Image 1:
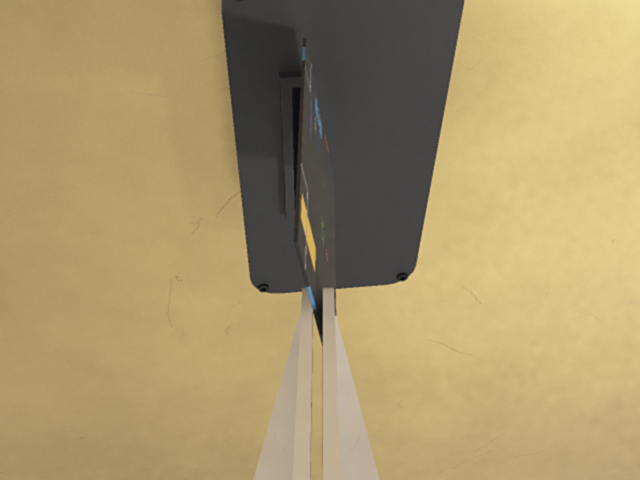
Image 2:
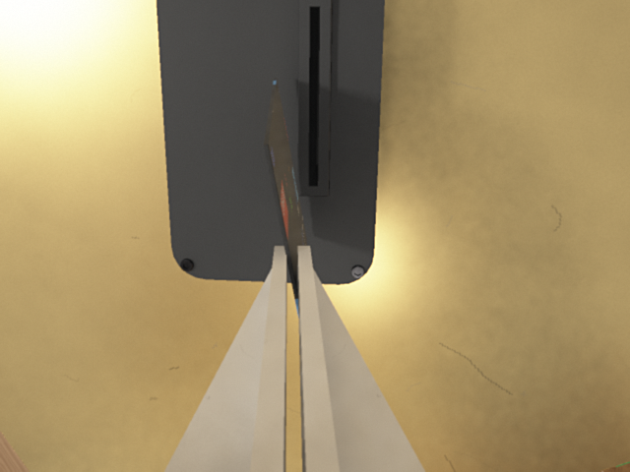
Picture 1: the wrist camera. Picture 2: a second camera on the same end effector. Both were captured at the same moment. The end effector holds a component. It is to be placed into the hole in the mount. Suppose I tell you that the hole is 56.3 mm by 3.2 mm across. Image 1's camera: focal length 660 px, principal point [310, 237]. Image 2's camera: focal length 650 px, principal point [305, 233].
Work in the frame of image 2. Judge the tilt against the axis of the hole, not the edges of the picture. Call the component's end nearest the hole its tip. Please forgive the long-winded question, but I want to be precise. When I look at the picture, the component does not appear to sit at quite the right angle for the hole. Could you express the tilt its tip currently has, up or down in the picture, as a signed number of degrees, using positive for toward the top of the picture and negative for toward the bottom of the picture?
+3°

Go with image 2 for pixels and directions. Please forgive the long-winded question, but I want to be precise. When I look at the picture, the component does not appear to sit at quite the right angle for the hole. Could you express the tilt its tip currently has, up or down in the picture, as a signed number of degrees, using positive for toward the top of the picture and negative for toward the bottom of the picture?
+3°

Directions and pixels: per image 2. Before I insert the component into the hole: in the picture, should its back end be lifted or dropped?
Lifted

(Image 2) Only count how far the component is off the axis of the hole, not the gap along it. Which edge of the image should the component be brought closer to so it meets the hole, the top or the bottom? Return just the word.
top

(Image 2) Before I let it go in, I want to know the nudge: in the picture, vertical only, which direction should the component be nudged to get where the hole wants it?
Up

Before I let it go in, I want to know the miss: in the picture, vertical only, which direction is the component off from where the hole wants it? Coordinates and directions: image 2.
Down

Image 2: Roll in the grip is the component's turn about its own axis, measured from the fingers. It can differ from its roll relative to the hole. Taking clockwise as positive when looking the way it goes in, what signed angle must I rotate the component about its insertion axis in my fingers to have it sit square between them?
10°

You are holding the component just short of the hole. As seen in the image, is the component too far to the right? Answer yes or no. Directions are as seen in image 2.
No

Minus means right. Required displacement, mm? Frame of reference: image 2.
-7.2 mm

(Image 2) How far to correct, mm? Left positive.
-7.2 mm

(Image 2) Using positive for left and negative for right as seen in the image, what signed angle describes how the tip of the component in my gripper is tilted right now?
7°

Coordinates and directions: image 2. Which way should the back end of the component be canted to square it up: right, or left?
It should be canted left.

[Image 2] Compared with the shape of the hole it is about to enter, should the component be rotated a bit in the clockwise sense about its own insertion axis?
Yes
